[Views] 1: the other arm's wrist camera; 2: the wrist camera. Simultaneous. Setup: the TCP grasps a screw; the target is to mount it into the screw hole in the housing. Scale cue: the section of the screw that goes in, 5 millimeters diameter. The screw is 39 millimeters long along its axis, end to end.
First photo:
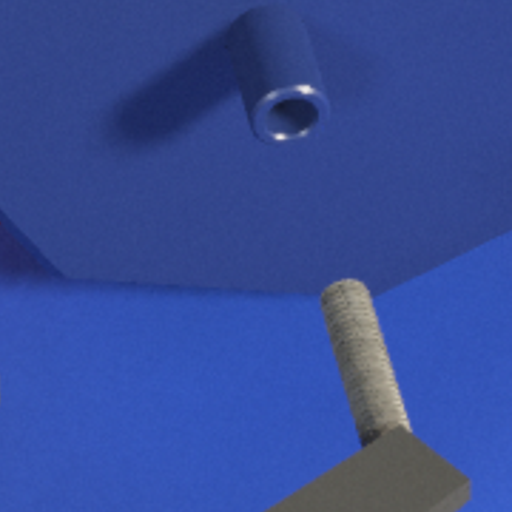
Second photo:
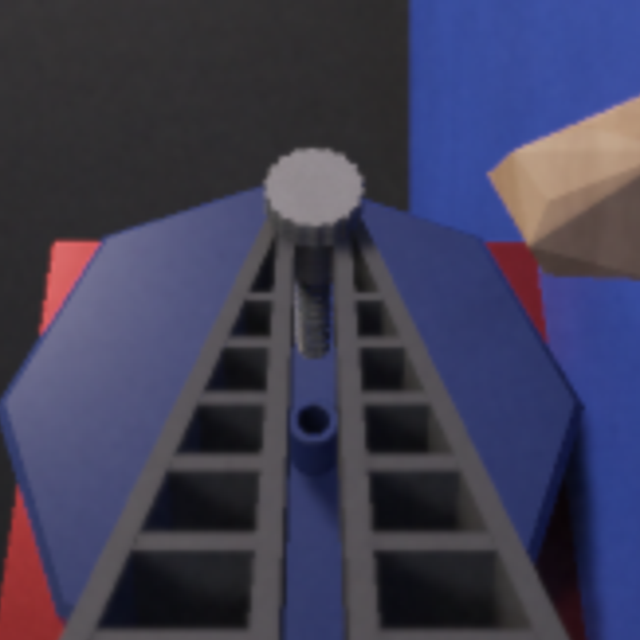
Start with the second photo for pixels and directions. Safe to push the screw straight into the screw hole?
Yes. It's lined up and straight, so push it straight in.
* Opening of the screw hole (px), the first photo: (290, 119)
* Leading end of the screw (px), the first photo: (343, 295)
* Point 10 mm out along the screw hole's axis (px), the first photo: (311, 187)
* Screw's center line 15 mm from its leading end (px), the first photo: (379, 414)
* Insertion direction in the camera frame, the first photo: [-0.24, -0.75, 0.62]
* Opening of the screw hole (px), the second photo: (314, 420)
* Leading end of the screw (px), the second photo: (314, 346)
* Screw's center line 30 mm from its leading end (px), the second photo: (314, 228)
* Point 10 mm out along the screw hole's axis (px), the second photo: (314, 391)
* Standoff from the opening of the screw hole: 24.7 mm
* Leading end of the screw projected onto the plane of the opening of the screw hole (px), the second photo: (314, 420)
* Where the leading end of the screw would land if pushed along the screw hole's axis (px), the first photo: (289, 119)
